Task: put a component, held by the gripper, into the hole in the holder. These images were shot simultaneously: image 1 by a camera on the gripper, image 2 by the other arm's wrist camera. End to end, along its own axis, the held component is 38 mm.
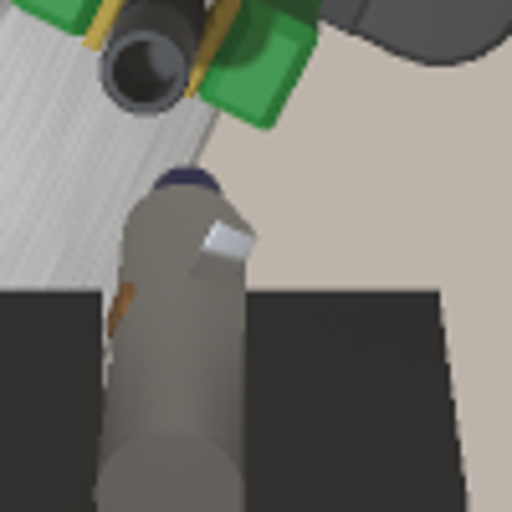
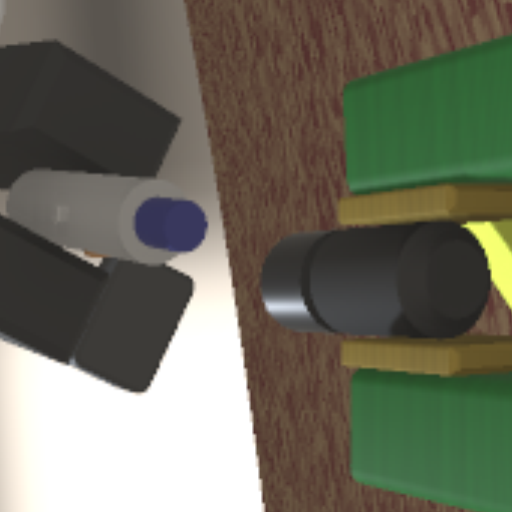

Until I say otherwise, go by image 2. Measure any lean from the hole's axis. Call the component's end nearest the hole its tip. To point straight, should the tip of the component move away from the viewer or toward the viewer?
toward

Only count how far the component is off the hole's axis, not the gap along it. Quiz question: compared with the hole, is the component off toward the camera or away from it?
Away from it

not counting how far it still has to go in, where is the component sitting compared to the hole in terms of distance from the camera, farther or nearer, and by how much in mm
farther, 2 mm

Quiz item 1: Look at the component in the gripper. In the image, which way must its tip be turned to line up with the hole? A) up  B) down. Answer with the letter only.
A

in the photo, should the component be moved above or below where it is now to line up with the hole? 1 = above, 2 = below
2

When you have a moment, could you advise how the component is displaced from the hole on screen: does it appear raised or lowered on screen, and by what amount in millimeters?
Raised, 6 mm

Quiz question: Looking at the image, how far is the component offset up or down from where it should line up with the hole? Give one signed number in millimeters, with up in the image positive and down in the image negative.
+6 mm
